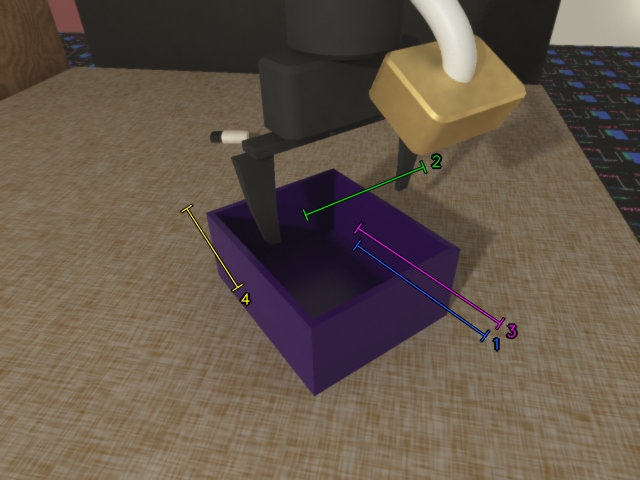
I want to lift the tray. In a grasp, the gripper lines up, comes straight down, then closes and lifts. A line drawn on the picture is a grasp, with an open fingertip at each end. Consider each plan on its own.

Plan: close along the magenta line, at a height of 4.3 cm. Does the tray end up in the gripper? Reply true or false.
true

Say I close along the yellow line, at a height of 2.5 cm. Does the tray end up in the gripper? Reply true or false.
false

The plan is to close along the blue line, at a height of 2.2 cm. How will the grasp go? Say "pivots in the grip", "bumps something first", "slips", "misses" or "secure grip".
secure grip
